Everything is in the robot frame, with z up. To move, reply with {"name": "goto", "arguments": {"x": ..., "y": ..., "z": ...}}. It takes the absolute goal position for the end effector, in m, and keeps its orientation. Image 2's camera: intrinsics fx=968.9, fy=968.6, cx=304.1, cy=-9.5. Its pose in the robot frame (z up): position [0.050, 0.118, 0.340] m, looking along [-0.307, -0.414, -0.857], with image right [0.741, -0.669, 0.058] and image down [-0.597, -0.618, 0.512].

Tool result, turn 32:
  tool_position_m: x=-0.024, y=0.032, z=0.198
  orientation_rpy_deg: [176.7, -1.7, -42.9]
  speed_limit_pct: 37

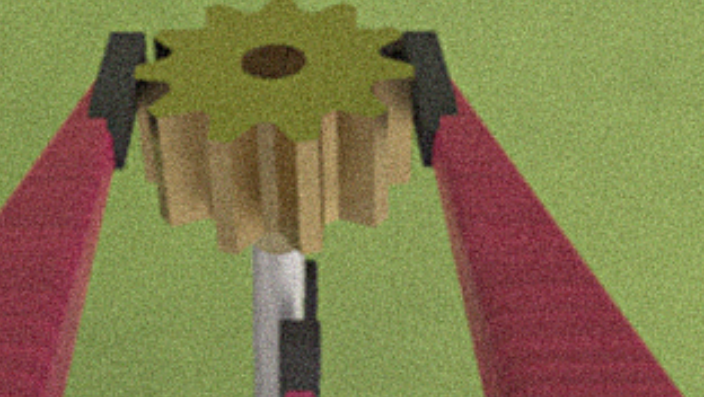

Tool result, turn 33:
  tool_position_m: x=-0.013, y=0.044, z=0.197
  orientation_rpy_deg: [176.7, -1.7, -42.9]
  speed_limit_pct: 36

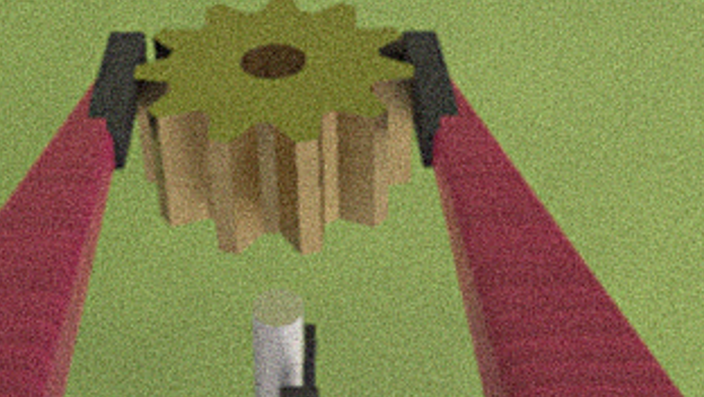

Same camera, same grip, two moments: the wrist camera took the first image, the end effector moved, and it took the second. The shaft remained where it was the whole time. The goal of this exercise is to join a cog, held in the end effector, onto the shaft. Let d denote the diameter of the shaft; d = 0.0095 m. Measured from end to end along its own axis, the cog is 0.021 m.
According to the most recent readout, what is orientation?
[176.7, -1.7, -42.9]
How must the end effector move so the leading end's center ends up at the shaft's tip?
{"name": "goto", "arguments": {"x": -0.033, "y": 0.022, "z": 0.203}}
